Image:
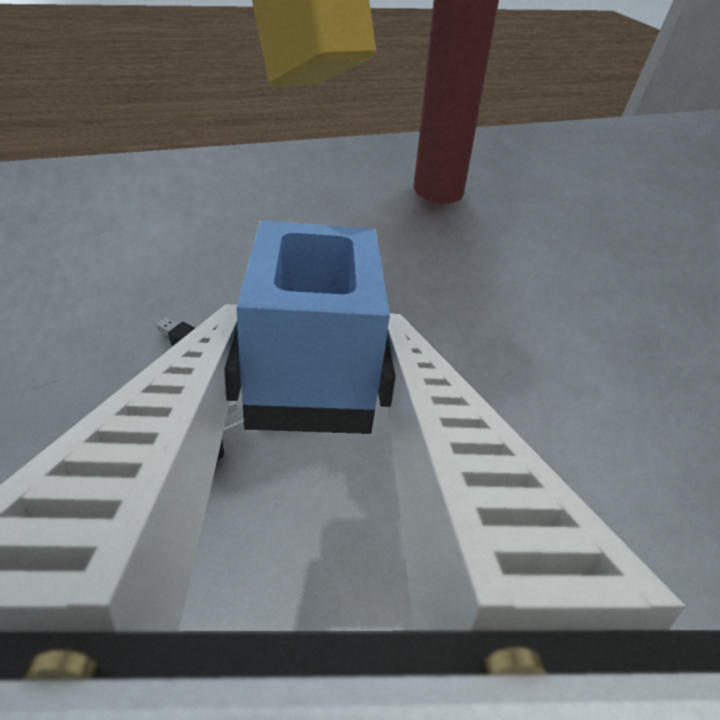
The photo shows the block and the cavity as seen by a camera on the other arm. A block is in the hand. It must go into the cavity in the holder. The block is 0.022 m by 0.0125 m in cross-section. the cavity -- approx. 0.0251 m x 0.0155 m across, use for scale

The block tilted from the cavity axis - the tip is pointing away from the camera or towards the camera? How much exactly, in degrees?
19 deg towards
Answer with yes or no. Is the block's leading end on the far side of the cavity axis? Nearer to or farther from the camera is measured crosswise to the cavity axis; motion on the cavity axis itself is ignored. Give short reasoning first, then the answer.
Tip at (320, 73), cavity at (316, 260)
Gap along the axis ≈ 30.7 mm
Pushed straight in, it lands at (314, 225)
Its miss has a component of 35.4 px away from the camera
Scale that way ≈ 2.04 px/mm
Offset = 35.4 / 2.04 = 17.4 mm
Answer: yes
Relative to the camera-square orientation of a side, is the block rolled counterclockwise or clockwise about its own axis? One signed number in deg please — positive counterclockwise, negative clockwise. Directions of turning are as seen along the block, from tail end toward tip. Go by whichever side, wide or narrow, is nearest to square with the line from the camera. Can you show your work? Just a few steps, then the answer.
Across its tip, its midline runs from (296, 74) to (343, 72)
Square to the camera, that would run from (293, 78) to (347, 68)
So it's rolled about 33° counterclockwise
Answer: 33
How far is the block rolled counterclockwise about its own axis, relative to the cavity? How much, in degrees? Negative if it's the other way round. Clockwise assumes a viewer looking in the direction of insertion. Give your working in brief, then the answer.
Across its tip, its midline runs from (296, 74) to (343, 72)
Matched to the cavity, that would run from (293, 78) to (347, 68)
So it's rolled about 34° counterclockwise
Answer: 34
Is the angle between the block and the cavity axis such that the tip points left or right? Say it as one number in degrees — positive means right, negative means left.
14
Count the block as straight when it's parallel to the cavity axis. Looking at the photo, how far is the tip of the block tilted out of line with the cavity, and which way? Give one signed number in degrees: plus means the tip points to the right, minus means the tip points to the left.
14°
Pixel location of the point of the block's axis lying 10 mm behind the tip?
(310, 13)
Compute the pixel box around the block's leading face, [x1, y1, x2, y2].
[273, 57, 373, 87]
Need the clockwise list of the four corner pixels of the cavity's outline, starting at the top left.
(282, 231), (352, 236), (357, 295), (272, 290)
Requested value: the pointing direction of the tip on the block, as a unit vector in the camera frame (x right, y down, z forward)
[0.17, 0.93, 0.34]
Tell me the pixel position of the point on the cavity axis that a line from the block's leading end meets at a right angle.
(324, 93)
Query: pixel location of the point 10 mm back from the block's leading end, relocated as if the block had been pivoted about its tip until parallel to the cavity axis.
(323, 10)
